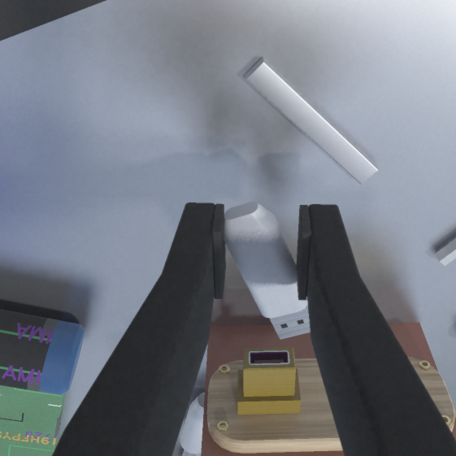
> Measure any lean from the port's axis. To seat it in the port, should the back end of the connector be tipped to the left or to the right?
right
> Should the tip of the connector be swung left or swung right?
It should be swung left.
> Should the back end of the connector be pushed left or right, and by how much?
Right, 20°
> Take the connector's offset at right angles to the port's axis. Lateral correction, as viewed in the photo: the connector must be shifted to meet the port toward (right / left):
Left
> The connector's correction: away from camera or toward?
Toward the camera.
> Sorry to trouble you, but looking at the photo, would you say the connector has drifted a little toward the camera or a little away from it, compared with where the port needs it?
away
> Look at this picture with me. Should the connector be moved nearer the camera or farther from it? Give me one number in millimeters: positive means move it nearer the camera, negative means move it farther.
+1.0 mm
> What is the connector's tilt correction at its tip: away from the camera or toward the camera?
The tip needs 5° toward the camera.
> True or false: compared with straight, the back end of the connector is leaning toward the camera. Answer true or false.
true
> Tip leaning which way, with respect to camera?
Away from the camera.
